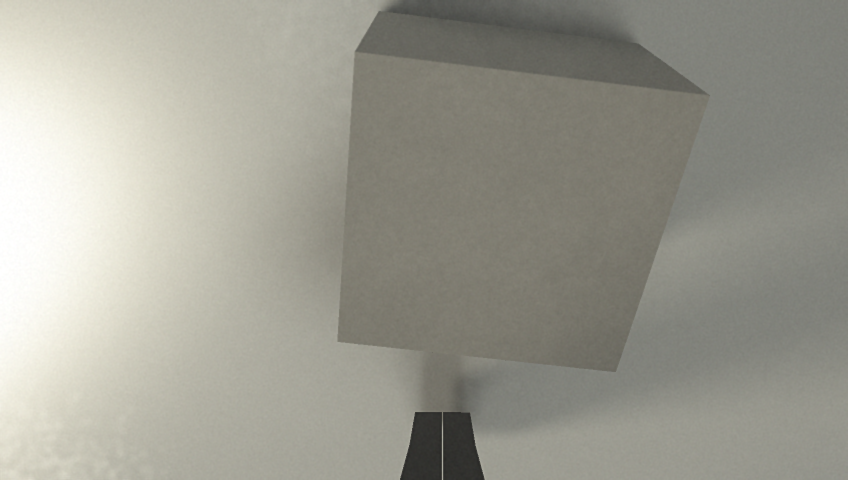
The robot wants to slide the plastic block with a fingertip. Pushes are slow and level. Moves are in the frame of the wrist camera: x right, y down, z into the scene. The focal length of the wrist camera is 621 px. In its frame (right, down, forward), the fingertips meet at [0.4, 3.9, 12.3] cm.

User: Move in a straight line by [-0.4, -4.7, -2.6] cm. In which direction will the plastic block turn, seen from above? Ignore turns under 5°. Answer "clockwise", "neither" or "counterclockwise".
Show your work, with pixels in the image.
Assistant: The push goes from [442, 437] to [421, 185].
In the image, it goes mostly up.
The center of mass is at [494, 186]. Projected to the push's height, it's at [489, 162].
The push's line passes left of the center of mass.
Pushing up, left of the center of mass, turns it clockwise.
Answer: clockwise

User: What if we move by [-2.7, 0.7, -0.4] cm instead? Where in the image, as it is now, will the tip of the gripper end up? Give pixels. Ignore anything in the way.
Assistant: [303, 479]
